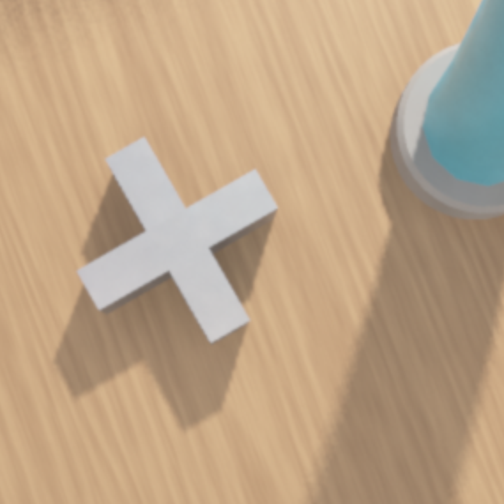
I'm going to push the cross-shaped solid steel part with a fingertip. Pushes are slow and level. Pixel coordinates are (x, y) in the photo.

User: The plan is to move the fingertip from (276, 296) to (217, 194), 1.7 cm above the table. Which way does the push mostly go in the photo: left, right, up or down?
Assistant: up

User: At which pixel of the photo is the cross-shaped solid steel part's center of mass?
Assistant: (178, 244)

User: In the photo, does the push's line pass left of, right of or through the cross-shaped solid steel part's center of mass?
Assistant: Right of it

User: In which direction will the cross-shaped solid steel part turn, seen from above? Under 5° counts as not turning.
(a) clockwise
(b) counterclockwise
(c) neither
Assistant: b
